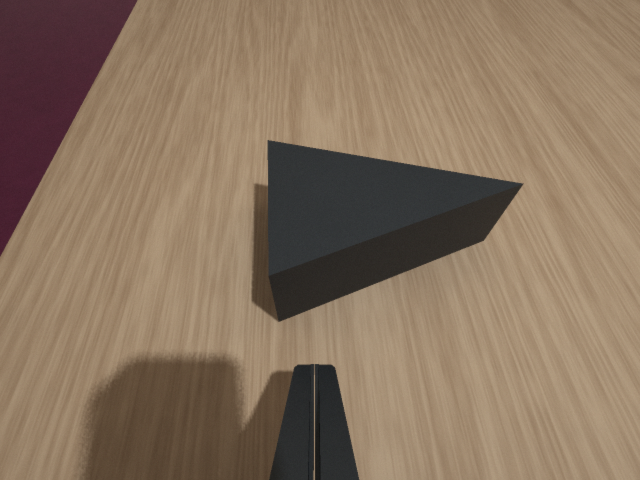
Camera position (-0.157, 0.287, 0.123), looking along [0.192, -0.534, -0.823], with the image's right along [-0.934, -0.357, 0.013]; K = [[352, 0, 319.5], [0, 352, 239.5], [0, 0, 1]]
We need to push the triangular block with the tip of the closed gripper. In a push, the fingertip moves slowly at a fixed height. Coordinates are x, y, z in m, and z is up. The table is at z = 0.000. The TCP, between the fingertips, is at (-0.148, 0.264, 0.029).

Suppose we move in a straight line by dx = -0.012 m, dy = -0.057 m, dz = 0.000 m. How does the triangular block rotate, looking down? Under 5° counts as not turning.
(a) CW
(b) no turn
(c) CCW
c
